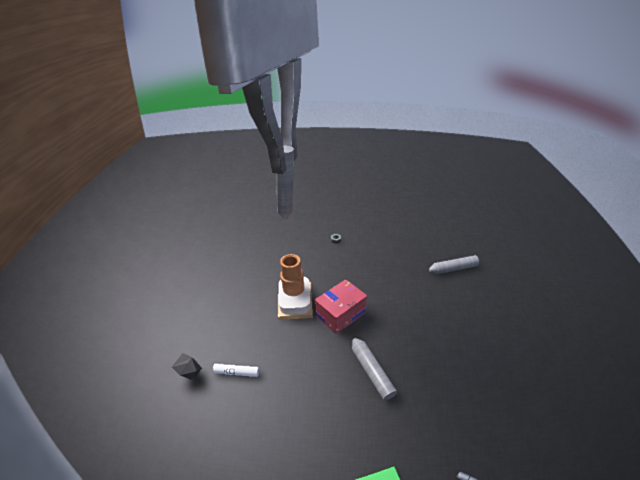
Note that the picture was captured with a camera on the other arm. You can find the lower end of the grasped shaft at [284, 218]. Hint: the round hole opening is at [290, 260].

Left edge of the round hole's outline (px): [283, 261]
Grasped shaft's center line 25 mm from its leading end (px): [284, 195]
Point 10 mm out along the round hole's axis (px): [289, 253]
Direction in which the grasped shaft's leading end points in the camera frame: [-0.06, 0.76, 0.64]
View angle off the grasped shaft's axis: 53.6°
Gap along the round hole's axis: 52.2 mm
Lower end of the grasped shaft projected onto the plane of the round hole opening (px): [289, 260]

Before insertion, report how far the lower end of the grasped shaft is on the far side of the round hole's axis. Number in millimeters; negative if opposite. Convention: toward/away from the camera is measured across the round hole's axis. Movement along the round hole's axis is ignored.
0.6

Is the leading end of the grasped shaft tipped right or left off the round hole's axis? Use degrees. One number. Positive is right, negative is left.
-4.4

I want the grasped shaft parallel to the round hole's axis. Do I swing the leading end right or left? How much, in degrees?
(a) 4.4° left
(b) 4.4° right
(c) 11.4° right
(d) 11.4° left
b

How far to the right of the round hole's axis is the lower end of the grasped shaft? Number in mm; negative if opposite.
-0.8

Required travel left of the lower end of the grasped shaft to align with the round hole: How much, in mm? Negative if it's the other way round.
-0.8

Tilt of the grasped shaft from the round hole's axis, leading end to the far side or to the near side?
Far side

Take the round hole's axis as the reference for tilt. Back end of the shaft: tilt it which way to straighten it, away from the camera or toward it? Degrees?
Away from the camera, 2.8°
